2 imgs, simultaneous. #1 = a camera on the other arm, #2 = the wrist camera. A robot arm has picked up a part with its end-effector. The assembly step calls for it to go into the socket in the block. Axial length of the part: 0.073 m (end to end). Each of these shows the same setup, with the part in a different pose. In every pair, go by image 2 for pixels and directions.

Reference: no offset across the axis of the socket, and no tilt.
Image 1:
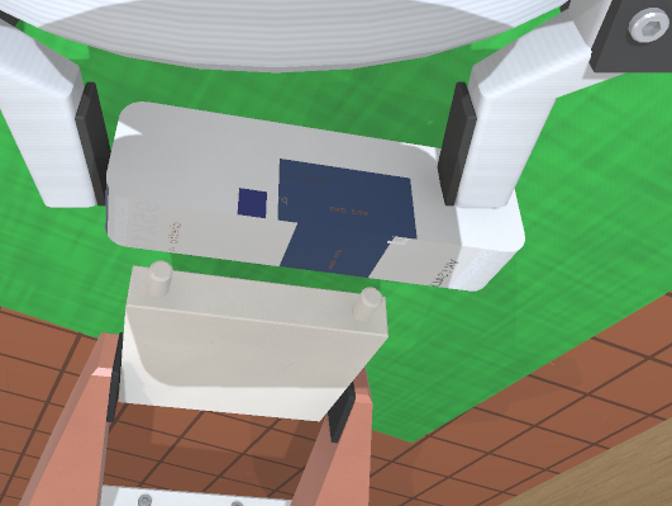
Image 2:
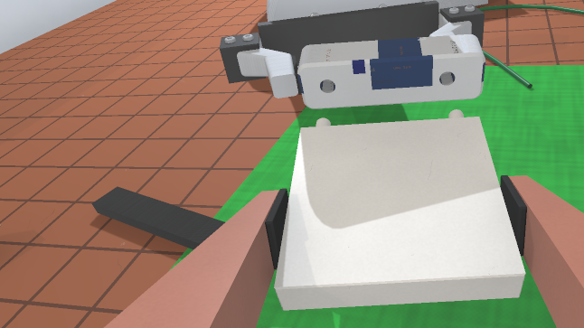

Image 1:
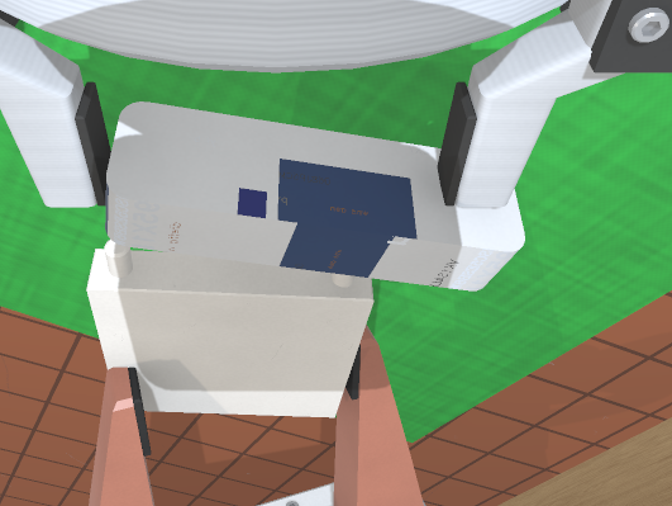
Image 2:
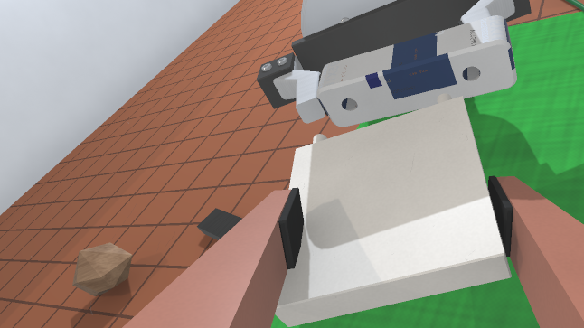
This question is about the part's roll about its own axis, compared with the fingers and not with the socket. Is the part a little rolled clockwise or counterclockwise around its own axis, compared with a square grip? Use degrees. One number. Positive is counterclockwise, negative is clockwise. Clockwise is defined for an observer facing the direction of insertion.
17
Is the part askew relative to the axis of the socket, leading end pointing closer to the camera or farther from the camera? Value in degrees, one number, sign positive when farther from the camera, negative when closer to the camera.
7
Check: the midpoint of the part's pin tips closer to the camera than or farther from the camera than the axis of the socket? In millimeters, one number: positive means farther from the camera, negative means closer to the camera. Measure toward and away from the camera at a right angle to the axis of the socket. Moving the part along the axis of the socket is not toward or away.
4.2
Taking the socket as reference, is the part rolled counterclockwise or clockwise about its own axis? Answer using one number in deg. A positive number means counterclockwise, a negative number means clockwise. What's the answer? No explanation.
-1
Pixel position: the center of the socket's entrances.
(407, 90)

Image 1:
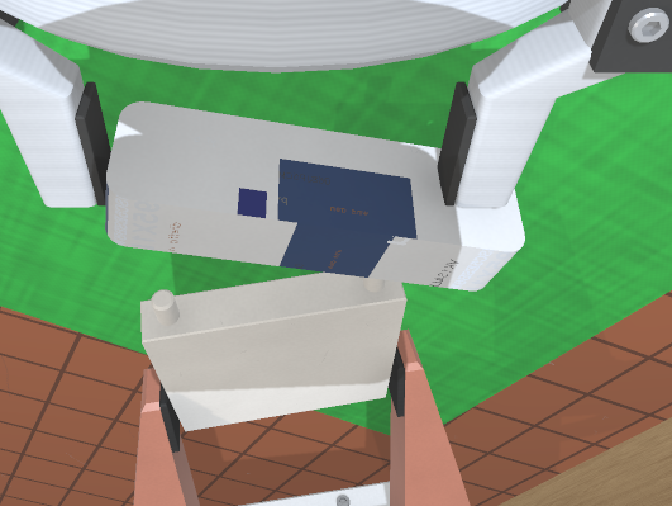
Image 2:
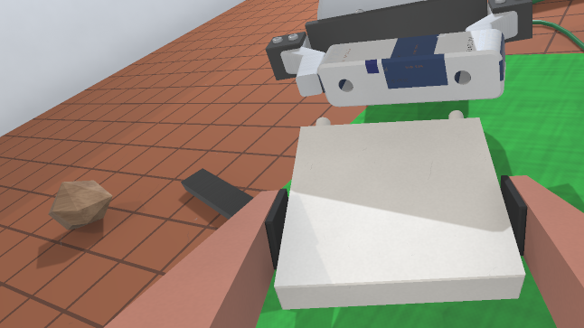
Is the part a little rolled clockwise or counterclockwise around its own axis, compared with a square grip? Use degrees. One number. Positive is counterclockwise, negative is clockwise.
-1
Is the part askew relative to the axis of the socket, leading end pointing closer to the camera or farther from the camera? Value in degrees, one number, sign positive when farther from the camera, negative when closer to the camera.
7
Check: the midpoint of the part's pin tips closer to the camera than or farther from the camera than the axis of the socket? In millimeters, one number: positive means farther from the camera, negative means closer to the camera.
0.0
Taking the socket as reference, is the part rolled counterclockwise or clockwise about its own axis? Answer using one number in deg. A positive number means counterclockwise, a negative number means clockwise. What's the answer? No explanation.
-10
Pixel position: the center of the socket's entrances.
(401, 81)

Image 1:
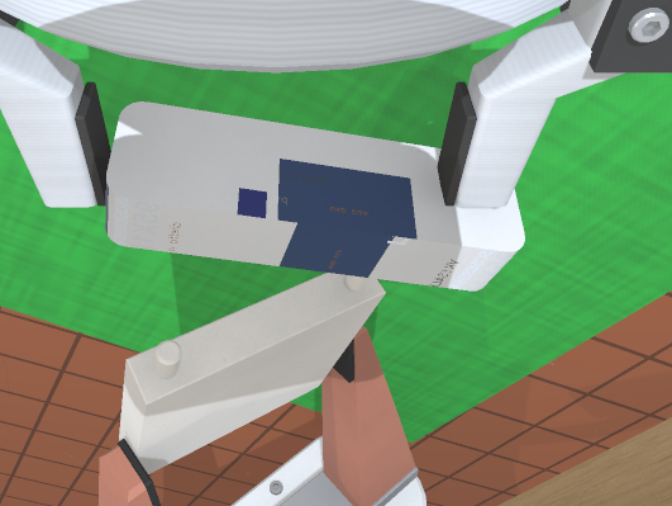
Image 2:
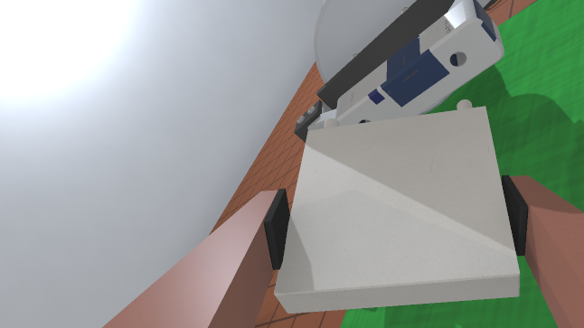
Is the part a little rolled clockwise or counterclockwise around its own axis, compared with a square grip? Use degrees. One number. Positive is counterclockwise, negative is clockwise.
8
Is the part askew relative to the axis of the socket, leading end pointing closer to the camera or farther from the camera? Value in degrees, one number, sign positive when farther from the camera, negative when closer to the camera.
0
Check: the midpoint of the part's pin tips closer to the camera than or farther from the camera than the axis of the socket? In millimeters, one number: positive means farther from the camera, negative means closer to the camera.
-5.8
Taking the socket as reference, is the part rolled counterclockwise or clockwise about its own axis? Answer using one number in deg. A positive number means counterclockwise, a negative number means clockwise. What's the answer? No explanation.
-31
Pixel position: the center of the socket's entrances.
(408, 94)

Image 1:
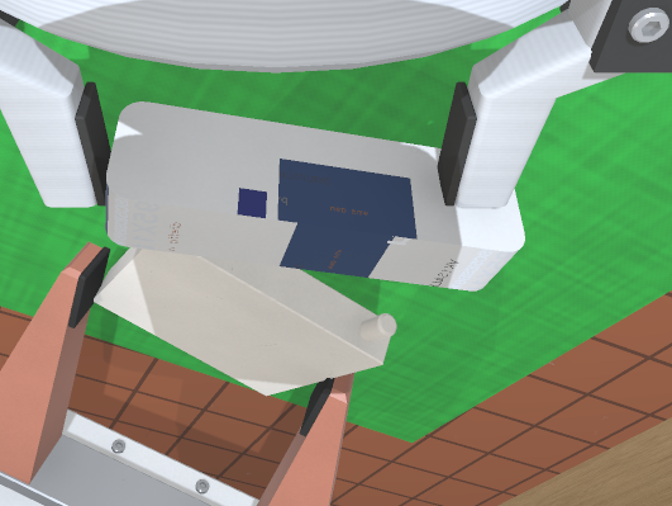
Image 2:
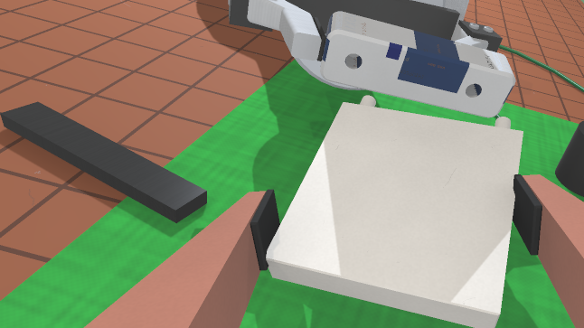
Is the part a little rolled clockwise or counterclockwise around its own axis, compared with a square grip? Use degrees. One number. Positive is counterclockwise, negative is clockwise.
-2
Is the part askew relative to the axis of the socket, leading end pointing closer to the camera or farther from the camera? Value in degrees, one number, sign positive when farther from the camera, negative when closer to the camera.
-3
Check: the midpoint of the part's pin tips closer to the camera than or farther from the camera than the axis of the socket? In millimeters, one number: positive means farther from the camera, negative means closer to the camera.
3.3
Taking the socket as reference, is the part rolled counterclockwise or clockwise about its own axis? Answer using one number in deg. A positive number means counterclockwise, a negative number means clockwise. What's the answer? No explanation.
17
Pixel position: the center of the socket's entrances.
(415, 76)

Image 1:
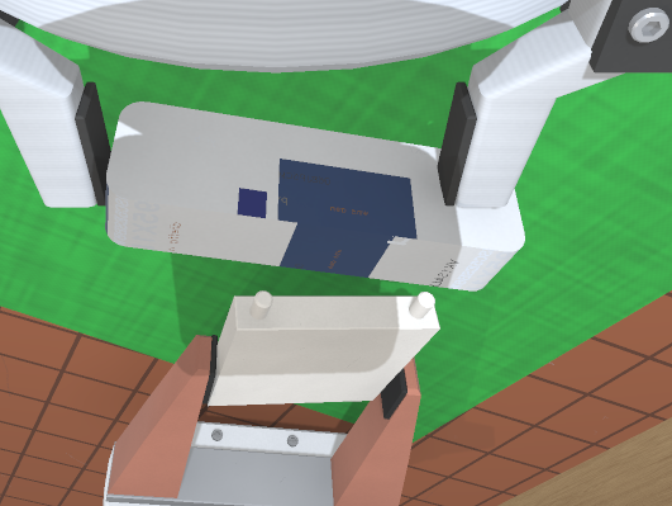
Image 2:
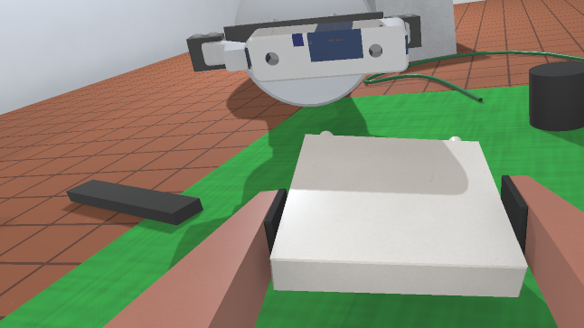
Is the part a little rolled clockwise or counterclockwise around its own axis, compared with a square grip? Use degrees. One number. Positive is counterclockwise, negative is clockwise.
-7
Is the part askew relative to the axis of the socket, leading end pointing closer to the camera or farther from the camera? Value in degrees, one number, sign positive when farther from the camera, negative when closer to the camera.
0
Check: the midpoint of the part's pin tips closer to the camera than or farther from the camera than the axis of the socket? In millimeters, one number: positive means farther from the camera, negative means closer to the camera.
9.7
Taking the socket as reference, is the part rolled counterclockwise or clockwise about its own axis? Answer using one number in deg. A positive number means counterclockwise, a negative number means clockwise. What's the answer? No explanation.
-7
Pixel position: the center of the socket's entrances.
(323, 54)
